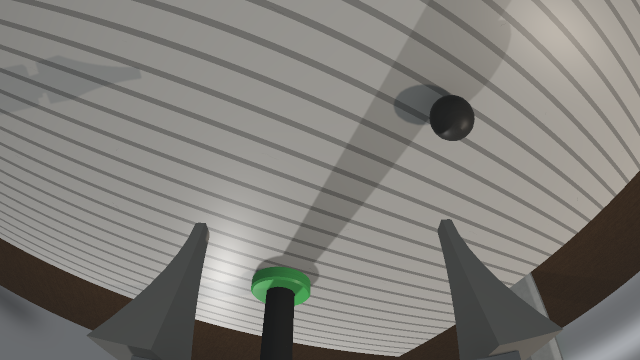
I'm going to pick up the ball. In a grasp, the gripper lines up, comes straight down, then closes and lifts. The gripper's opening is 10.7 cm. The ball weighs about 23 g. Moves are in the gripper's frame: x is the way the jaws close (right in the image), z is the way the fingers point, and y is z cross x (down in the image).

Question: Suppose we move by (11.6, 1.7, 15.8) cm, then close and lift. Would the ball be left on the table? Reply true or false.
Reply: false

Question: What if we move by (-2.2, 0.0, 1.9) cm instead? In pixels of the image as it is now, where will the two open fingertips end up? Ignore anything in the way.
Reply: (178, 199) and (388, 197)

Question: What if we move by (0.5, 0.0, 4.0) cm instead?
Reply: (233, 172) and (428, 169)

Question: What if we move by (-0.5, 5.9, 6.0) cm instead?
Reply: (242, 219) and (392, 218)

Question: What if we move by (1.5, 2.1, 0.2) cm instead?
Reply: (247, 253) and (455, 248)

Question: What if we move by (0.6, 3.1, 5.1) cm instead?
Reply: (247, 200) and (416, 197)

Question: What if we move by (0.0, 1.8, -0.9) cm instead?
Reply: (213, 265) and (434, 262)

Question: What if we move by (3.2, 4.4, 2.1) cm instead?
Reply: (287, 250) and (461, 243)

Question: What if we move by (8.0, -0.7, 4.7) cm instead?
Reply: (371, 152) and (535, 153)
